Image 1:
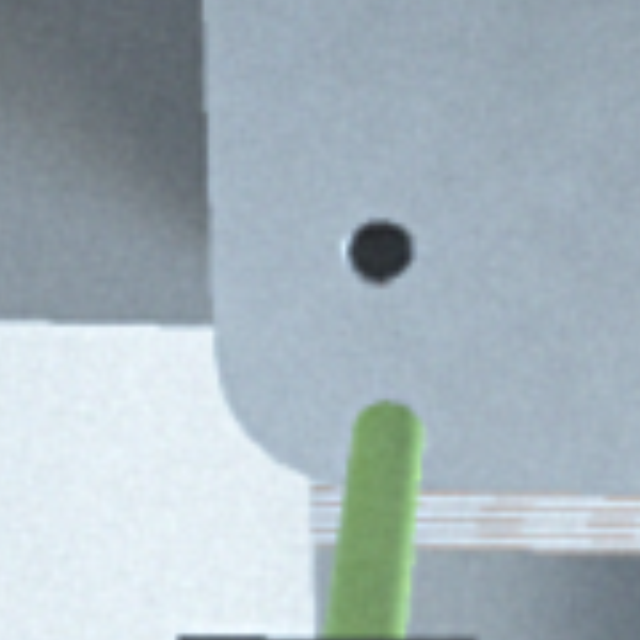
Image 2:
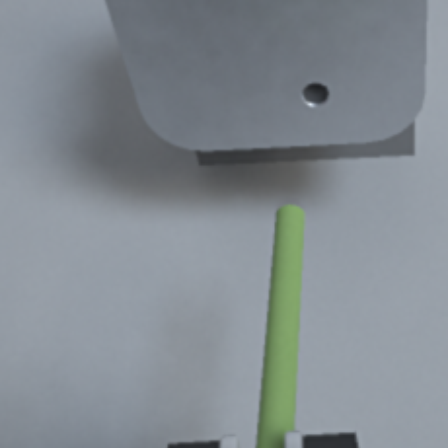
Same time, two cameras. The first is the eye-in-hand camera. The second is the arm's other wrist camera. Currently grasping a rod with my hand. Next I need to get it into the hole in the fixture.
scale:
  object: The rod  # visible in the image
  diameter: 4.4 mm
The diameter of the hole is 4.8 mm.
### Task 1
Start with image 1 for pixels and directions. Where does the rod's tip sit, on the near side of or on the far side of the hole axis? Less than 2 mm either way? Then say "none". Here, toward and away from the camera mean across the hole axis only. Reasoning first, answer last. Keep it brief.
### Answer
Image 1: tip at (388, 429), hole at (380, 252)
Image 2: tip at (290, 212), hole at (315, 94)
Let g be the gap along the axis, d the offset away from image 1's camera, and s the offset to the right in image 1
s ≈ 1.3 mm
In image 1 it looks 10.5 mm out along the axis: 0.42 g + 0.91 d - 0.01 s = 10.5
In image 2 it looks 17.6 mm out along the axis: 0.6 g - 0.06 d - 0.8 s = 17.6
Solving: g = 30.8 mm, d = -2.7 mm
=> near side
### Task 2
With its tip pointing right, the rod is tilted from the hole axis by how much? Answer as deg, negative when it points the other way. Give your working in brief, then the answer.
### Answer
Tip at (388, 429)
20 mm back along its center line: (367, 608)
If it were straight, that would be at (378, 608)
The difference has a component of 11.3 px left
At about 18.6 px/mm, that's 11.3 / 18.6 = 0.6 mm
Its back end leans asin(0.6 / 20) = 2° that way, so its tip points right
=> 2
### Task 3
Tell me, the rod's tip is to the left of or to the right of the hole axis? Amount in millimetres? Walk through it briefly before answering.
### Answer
Tip at (388, 429), hole at (380, 252)
Gap along the axis ≈ 31.0 mm
Pushed straight in, it lands at (400, 217)
Its miss has a component of 17.7 px right
Scale that way ≈ 14.08 px/mm
Offset = 17.7 / 14.08 = 1.3 mm
=> right, 1.3 mm
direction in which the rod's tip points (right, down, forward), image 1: [0.03, -0.53, 0.84]
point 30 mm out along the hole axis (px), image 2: (310, 213)
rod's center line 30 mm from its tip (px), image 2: (278, 398)
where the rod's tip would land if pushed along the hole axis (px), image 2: (299, 89)
